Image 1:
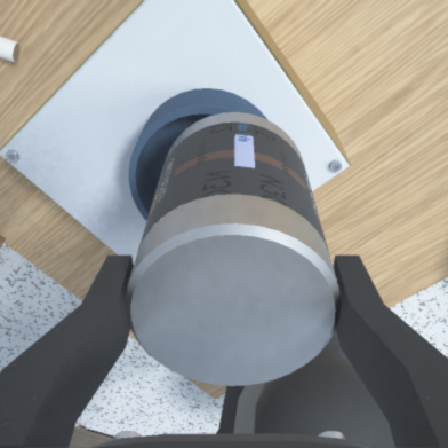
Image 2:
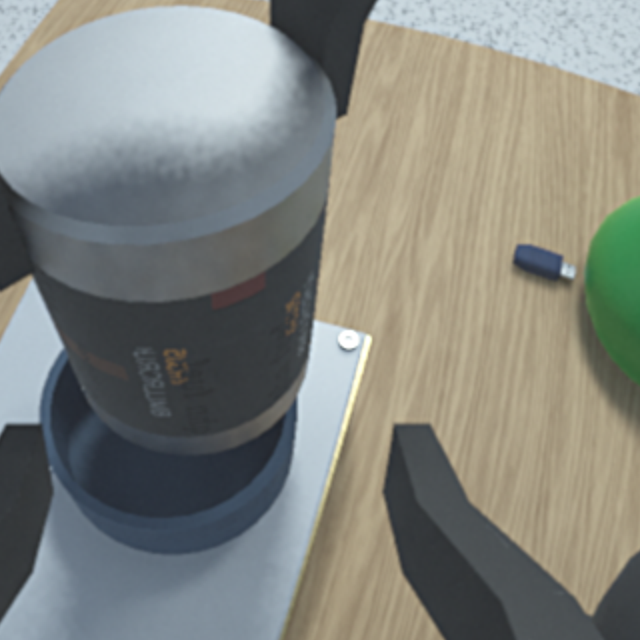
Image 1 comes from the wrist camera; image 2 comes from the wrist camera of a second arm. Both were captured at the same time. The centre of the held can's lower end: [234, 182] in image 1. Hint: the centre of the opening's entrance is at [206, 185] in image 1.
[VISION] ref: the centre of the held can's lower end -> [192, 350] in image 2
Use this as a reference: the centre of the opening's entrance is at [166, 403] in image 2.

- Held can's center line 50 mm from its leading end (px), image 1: [233, 245]
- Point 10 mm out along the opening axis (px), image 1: [205, 195]
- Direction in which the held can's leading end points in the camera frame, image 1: [0.00, -0.61, 0.79]
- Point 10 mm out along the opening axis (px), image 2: [161, 386]
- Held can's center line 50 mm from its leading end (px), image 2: [175, 234]
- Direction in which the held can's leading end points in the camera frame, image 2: [0.04, 0.37, 0.93]
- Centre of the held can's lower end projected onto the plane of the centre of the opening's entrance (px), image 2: [195, 364]
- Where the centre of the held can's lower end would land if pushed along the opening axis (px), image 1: [234, 174]
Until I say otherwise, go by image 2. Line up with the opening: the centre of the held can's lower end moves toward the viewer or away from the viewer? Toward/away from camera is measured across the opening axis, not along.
Toward
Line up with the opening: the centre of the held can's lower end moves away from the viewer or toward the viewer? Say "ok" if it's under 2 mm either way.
Toward
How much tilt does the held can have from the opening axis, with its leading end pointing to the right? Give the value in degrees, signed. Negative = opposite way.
0
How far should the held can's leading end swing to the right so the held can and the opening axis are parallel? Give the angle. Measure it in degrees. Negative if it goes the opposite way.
0
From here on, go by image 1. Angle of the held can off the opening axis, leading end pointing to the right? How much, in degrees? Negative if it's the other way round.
0
